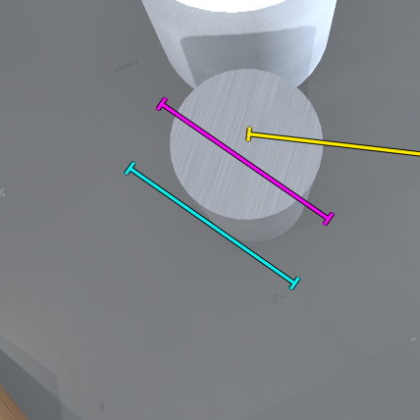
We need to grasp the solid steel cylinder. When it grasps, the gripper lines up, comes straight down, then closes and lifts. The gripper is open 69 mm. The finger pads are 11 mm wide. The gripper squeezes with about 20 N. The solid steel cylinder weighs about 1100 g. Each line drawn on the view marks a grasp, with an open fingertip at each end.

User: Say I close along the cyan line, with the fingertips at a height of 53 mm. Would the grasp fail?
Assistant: Yes
